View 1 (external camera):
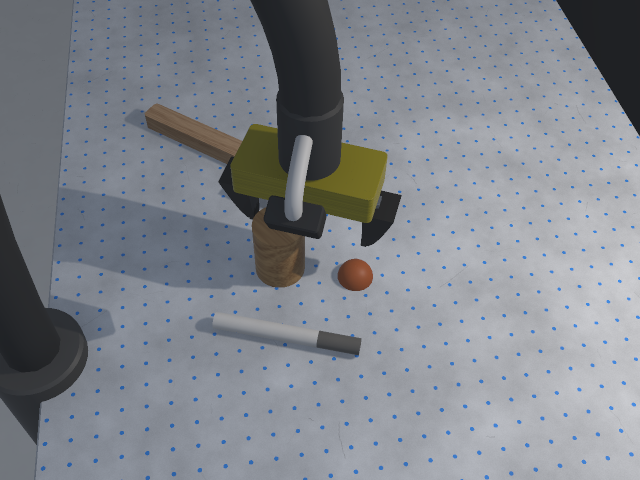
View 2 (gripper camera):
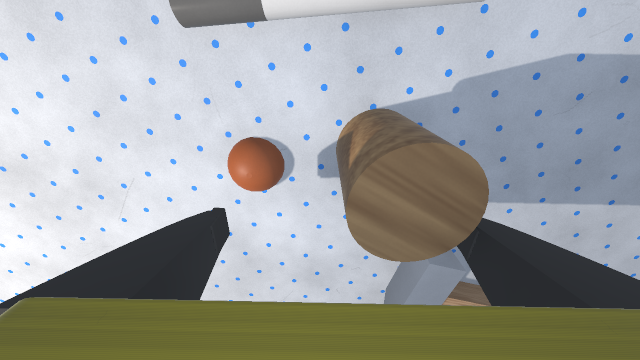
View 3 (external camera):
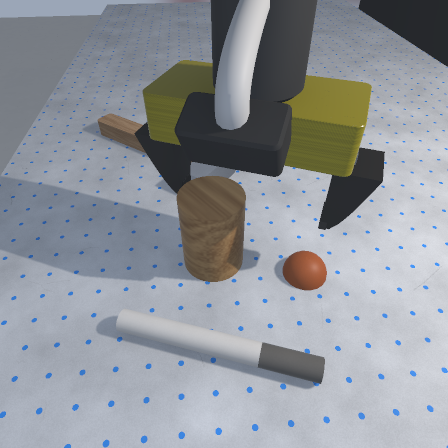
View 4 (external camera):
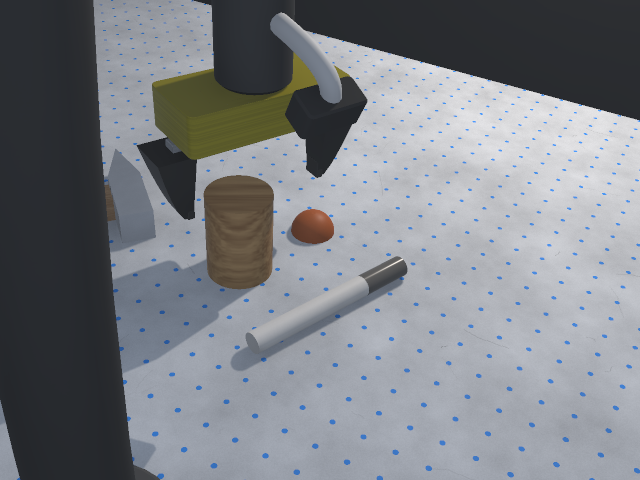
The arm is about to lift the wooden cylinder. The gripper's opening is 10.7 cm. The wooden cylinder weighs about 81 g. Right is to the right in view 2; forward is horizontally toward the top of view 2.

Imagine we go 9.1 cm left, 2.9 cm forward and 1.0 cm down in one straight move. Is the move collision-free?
No.
